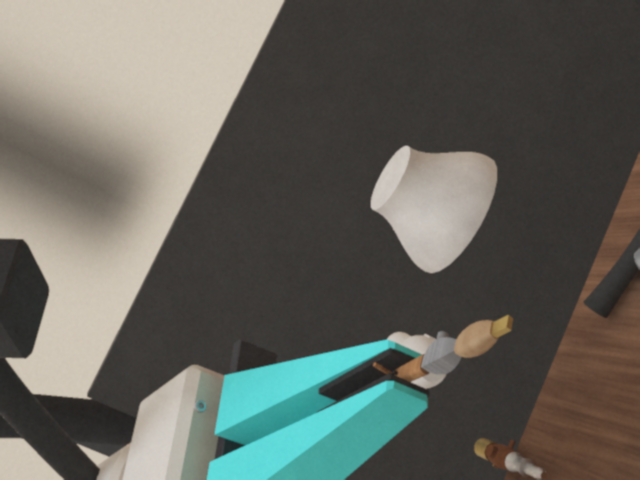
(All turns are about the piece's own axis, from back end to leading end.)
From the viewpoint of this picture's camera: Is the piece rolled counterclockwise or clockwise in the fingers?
Clockwise

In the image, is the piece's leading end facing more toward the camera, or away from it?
Toward
